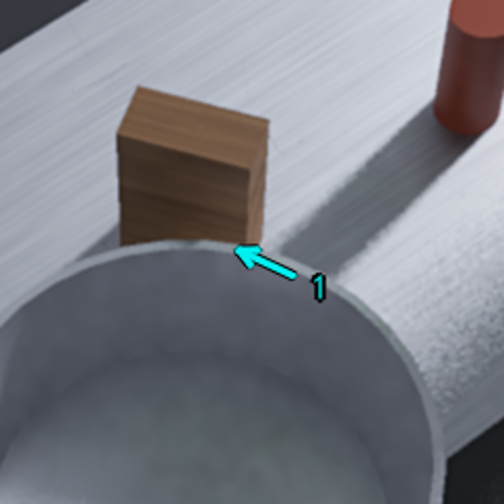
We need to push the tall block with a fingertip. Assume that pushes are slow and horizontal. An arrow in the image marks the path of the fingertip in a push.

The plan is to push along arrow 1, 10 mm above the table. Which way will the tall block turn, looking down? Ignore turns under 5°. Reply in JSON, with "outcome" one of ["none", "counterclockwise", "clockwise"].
{"outcome": "none"}
